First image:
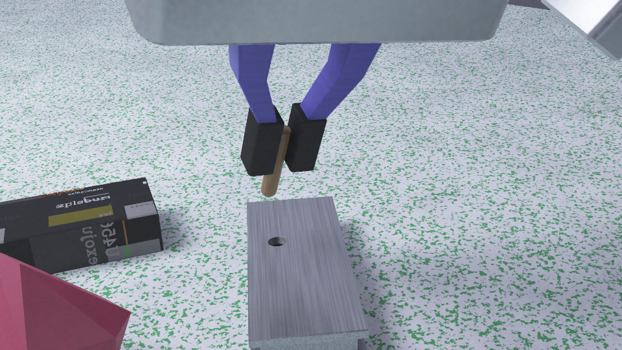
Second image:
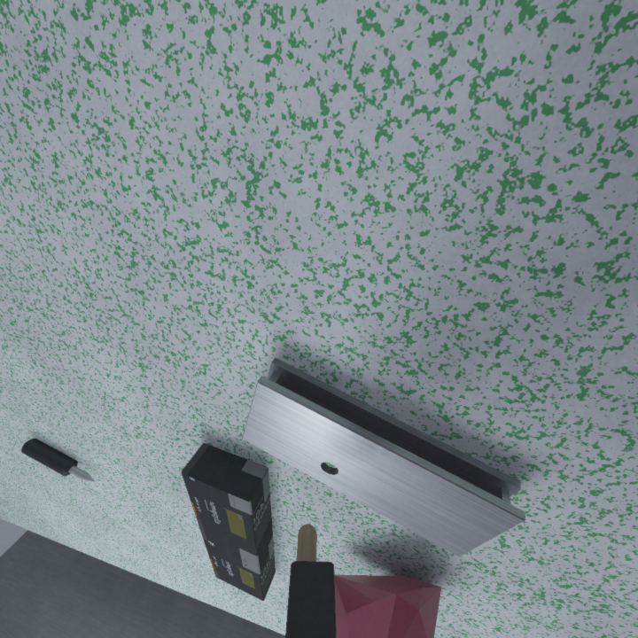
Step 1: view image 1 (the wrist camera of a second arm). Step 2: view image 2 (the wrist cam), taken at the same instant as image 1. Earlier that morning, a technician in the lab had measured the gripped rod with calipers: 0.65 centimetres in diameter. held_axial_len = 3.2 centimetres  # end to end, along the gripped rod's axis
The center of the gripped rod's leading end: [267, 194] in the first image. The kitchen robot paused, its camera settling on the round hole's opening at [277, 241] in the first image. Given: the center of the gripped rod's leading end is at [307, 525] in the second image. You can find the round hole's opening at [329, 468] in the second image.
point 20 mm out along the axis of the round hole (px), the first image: [274, 197]
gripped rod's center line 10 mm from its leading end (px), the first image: [271, 175]
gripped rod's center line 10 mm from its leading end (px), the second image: [306, 557]
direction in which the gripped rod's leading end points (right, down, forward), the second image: [0.01, -0.44, 0.90]
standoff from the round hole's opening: 21.4 mm
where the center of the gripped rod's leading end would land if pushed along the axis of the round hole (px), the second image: [327, 471]
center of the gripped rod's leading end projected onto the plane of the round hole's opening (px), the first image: [270, 242]
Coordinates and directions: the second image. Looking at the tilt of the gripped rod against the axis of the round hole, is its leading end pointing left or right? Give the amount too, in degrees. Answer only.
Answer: left, 18°
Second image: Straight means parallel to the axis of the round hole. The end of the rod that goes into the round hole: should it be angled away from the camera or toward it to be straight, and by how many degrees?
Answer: Toward the camera, 11°
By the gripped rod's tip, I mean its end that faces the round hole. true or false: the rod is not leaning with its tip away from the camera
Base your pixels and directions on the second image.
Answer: false
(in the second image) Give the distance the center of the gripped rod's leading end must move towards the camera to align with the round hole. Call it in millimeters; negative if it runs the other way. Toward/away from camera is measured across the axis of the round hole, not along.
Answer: 2.5
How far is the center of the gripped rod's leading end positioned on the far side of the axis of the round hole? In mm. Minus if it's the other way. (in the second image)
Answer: 2.5
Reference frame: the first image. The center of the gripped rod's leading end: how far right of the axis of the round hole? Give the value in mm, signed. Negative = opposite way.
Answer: -2.5
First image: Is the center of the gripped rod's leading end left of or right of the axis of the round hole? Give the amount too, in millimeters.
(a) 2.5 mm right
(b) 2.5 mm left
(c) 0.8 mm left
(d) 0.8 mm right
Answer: b
